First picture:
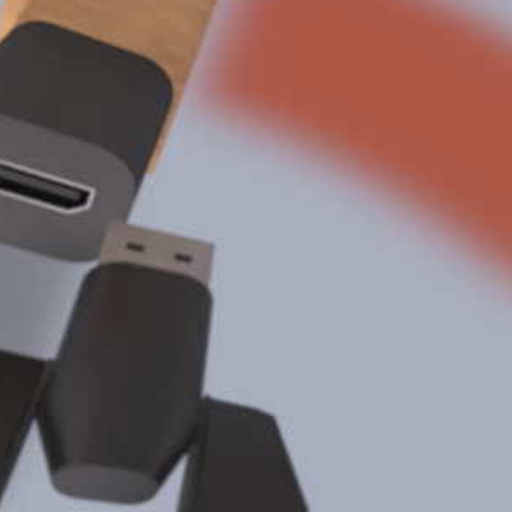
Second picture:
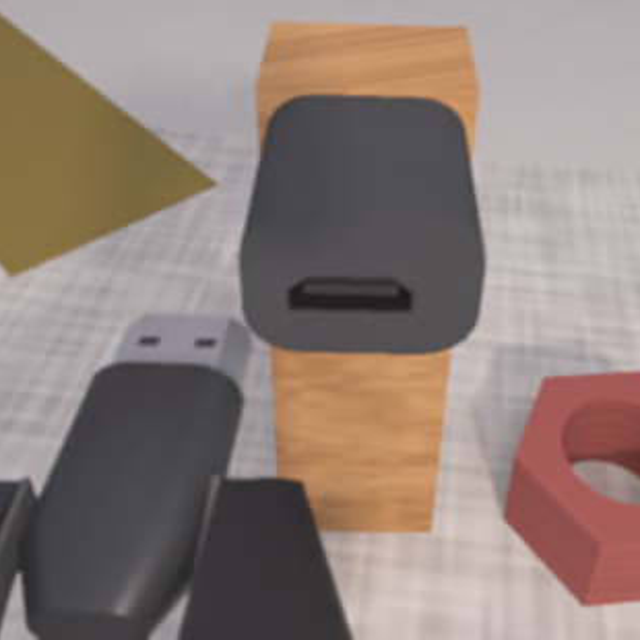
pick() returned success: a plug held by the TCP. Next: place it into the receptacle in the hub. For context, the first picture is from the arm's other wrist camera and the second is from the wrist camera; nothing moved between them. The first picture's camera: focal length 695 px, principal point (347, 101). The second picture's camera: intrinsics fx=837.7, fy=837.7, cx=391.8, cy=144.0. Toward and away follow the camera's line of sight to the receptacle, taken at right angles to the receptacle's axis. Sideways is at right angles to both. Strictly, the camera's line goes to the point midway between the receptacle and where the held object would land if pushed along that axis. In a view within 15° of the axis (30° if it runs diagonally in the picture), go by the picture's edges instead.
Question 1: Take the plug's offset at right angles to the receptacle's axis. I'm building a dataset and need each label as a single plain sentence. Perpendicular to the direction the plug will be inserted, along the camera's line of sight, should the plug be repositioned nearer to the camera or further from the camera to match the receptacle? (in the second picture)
It should be repositioned nearer to the camera.

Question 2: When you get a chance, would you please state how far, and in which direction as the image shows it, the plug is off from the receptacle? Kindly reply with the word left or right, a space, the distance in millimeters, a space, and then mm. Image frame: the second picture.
left 17.6 mm

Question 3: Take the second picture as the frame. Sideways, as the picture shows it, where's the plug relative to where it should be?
Too far left

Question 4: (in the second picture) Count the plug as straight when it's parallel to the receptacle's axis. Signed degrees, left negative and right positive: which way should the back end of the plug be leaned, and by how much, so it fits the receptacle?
+3°

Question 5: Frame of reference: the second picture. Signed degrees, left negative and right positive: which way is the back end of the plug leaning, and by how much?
-3°

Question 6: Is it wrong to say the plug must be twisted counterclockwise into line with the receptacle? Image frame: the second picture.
Yes
